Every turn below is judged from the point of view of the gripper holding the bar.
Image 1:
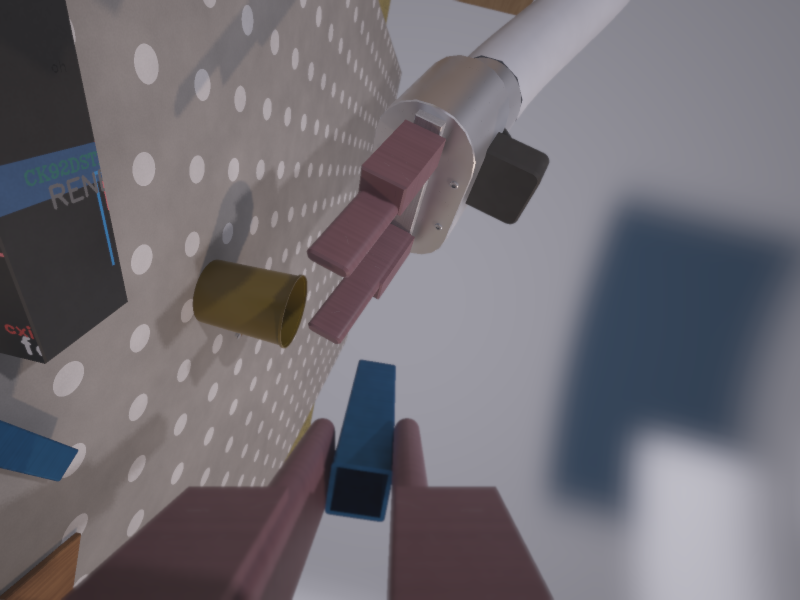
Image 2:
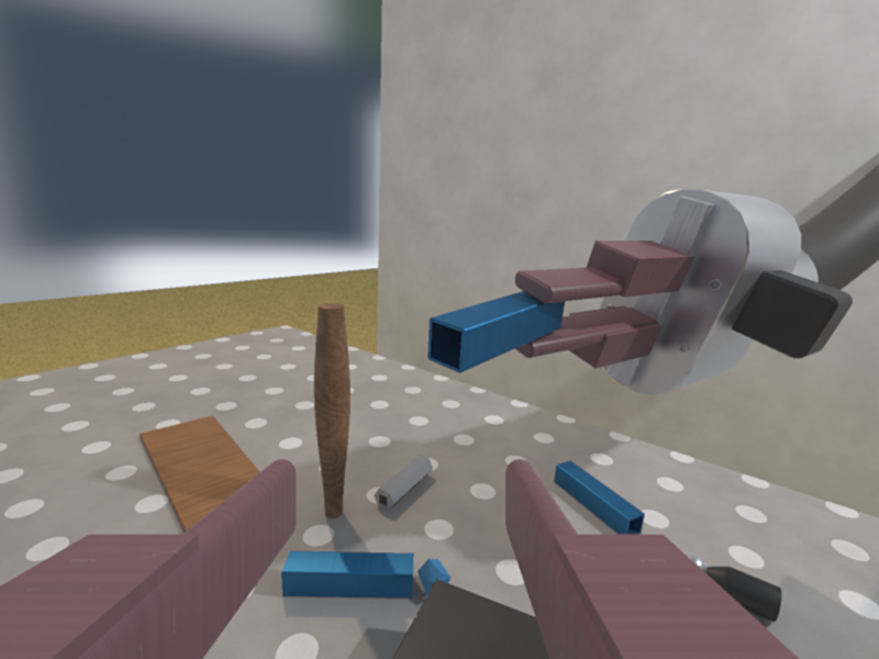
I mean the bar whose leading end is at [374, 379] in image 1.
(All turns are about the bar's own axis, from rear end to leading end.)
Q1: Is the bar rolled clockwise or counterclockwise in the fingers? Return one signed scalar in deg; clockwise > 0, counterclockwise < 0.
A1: 10
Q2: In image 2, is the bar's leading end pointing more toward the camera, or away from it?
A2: Toward
